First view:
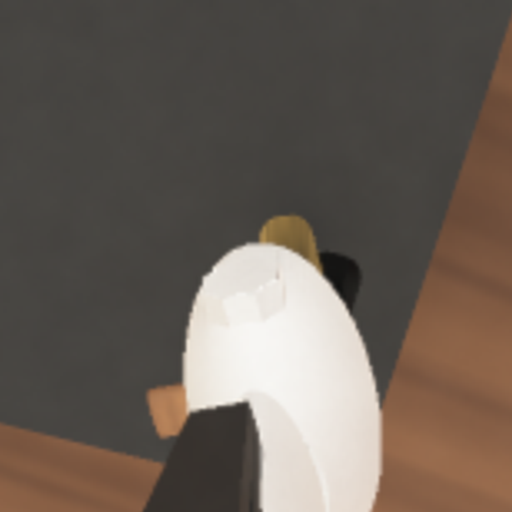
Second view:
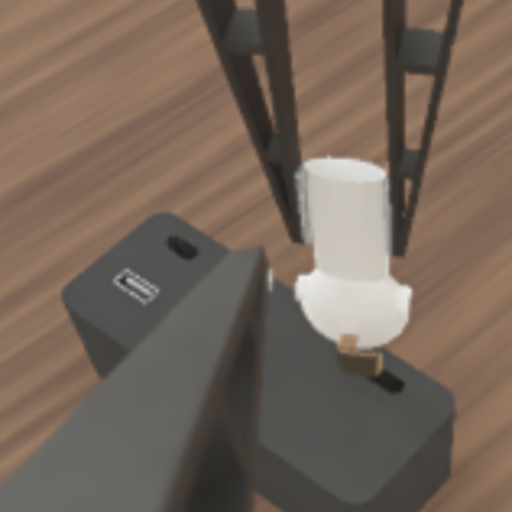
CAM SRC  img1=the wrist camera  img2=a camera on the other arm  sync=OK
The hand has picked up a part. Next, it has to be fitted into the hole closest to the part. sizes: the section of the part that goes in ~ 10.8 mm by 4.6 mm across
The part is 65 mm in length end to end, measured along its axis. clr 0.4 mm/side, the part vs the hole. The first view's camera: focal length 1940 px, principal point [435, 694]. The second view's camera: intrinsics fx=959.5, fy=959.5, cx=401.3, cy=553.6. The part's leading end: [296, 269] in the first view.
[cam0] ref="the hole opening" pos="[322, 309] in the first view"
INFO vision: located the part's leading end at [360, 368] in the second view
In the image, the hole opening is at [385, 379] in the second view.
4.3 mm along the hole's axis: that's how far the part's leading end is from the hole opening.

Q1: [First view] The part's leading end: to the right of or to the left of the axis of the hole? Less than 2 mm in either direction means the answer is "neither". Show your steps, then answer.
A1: Tip at [296, 269], hole at [322, 309]
Gap along the axis ≈ 4.3 mm
Pushed straight in, it lands at [297, 248]
Its miss has a component of 28.5 px to the left
Scale that way ≈ 10.9 px/mm
Offset = 28.5 / 10.9 = 2.6 mm
Answer: Left
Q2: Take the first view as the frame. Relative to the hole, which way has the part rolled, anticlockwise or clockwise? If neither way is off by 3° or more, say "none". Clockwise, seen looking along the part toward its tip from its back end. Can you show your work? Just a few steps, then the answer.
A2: Across its tip, its midline runs from [272, 273] to [319, 265]
Matched to the hole, that would run from [272, 263] to [319, 275]
So it's rolled about 28° anticlockwise
Answer: Anticlockwise
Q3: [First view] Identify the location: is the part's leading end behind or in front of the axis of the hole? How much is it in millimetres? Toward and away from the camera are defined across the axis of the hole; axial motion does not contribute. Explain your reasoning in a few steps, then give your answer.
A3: The first view: tip at [296, 269], hole at [322, 309]
The second view: tip at [360, 368], hole at [385, 379]
Let g be the gap along the axis, d the offset away from the first view's camera, and s the offset to the right in the first view
s ≈ -2.6 mm
In the first view it looks -3.3 mm out along the axis: 0.46 g + 0.89 d + 0.01 s = -3.3
In the second view it looks 3.1 mm out along the axis: 0.6 g - 0.39 d + 0.7 s = 3.1
Solving: g = 4.3 mm, d = -5.9 mm
Answer: In front, 5.9 mm
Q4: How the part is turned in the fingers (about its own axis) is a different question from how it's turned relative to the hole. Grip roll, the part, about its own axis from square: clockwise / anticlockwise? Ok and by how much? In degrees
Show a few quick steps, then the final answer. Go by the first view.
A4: Across its tip, its midline runs from [272, 273] to [319, 265]
Square in the fingers, that would run from [272, 273] to [319, 265]
So it's rolled about 0°
Answer: 0°
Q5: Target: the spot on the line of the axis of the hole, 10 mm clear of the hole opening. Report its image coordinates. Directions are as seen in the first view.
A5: [319, 361]
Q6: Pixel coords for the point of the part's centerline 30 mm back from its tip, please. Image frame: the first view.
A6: [282, 444]
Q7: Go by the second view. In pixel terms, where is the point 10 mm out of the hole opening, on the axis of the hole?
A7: [384, 356]
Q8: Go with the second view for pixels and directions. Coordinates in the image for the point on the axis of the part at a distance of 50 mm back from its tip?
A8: [349, 226]
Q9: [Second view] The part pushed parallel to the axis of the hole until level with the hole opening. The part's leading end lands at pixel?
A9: [360, 378]
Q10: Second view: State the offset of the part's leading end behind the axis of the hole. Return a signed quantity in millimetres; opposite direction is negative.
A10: 0.8
